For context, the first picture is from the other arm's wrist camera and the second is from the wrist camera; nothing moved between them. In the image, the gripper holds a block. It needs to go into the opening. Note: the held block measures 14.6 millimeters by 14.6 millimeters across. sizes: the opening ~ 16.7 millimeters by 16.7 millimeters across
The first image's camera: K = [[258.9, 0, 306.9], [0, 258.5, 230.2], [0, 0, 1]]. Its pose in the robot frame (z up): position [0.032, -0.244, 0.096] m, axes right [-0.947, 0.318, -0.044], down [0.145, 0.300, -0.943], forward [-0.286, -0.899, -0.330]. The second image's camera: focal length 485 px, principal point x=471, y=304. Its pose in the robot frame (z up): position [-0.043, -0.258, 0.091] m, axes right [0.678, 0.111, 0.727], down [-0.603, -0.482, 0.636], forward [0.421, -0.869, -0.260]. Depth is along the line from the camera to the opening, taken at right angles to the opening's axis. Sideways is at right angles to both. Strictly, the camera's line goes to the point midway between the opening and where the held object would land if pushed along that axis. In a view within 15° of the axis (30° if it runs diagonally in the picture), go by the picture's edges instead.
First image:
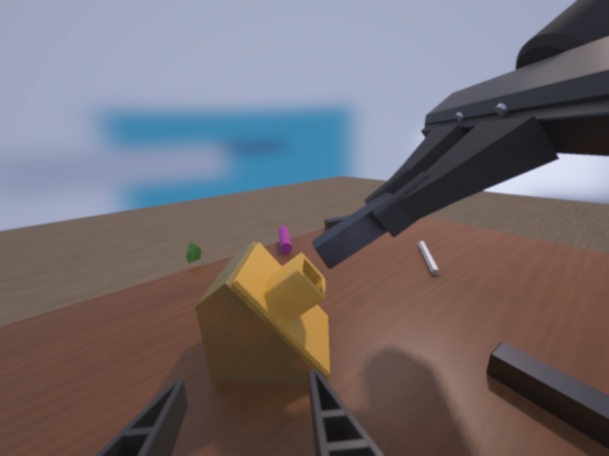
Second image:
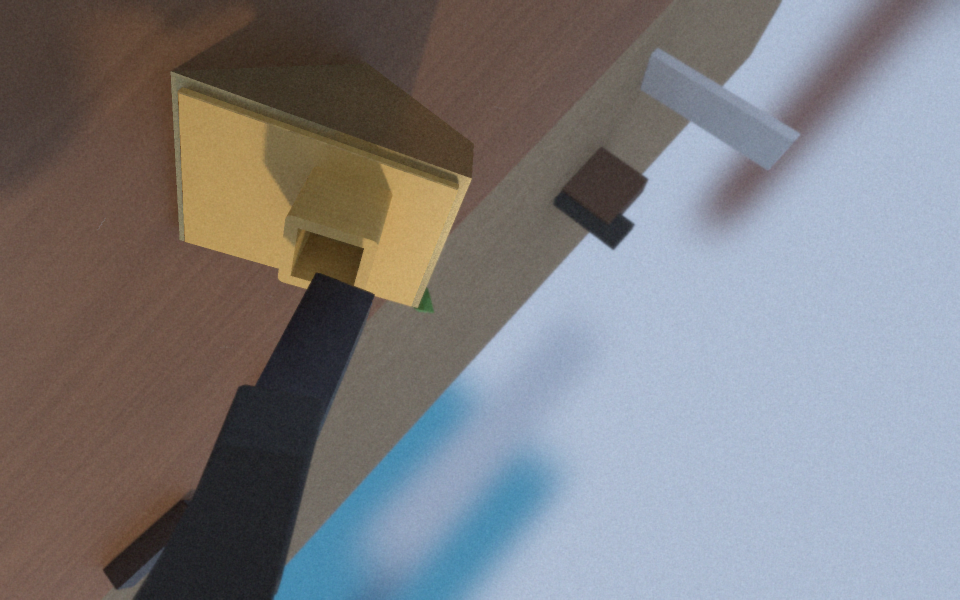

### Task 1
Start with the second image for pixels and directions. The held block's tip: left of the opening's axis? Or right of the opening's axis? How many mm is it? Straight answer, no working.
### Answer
Right, 7 mm
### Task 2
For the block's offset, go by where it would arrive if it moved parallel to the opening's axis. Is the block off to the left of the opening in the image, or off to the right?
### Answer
It's off to the right.
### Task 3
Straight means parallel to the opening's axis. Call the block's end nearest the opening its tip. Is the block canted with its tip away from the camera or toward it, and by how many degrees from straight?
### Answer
Tip toward the camera, 11°
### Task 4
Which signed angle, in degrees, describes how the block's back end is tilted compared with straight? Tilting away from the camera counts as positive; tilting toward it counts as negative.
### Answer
+11°
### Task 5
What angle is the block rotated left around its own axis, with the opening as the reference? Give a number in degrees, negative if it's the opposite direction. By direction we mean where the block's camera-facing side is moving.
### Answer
0
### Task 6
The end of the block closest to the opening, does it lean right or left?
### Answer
It leans right.
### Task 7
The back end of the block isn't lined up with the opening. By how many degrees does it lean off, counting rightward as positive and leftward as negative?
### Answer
-5°
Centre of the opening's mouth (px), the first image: x=312, y=274
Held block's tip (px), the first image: x=319, y=255
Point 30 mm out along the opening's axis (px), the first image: x=355, y=244
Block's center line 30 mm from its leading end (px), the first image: x=365, y=224
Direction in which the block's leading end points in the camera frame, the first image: [-0.83, 0.56, 0.04]
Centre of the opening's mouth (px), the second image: x=326, y=262
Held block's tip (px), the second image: x=343, y=297
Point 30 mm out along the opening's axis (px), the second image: x=292, y=348
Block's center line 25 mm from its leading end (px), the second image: x=302, y=384
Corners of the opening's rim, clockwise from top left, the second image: x=297, y=228, x=364, y=248, x=351, y=293, x=290, y=275
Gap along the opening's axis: 11 mm
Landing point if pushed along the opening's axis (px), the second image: x=352, y=270
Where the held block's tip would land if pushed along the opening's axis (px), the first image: x=304, y=266
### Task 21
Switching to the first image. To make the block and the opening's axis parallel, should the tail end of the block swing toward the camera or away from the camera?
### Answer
Toward
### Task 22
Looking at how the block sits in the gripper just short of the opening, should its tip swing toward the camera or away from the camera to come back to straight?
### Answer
Its tip should swing 13° away from the camera.
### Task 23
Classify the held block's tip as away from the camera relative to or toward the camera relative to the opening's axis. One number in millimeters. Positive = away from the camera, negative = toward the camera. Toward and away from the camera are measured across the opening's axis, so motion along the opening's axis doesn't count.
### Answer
-2
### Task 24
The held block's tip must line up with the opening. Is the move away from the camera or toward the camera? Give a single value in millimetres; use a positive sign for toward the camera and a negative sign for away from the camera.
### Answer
-2
